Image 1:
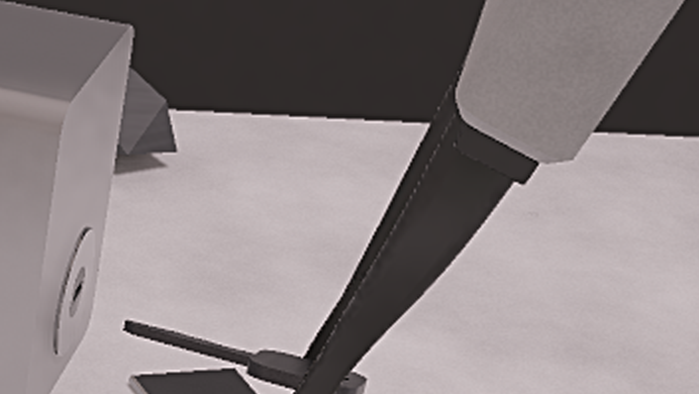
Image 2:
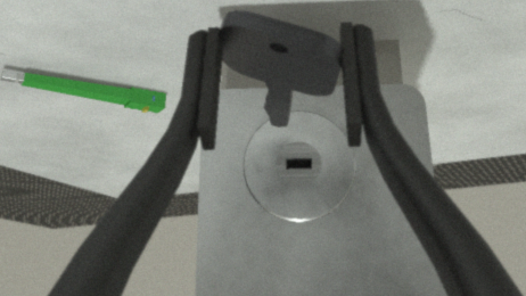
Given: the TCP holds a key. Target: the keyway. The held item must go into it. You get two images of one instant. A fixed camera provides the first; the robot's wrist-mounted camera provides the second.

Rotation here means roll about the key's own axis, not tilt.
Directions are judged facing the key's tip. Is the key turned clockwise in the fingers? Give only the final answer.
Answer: No
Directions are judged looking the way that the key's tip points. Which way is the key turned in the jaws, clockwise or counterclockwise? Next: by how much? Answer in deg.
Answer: Clockwise, 18°
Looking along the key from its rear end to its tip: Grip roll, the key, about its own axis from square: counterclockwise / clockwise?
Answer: Clockwise
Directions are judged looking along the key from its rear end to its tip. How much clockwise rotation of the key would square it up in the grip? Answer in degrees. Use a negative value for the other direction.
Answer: -18
